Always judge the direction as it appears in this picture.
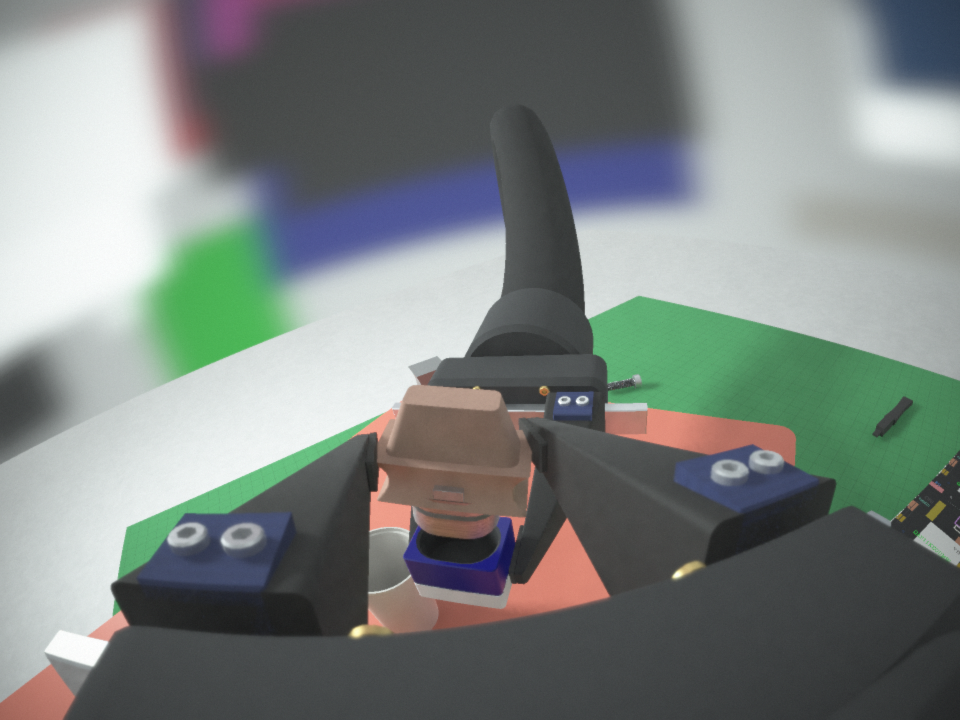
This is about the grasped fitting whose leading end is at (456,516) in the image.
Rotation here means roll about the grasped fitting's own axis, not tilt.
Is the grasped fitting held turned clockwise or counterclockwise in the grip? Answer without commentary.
clockwise

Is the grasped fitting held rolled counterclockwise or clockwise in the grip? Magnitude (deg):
clockwise, 18°

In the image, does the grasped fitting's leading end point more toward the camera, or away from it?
away
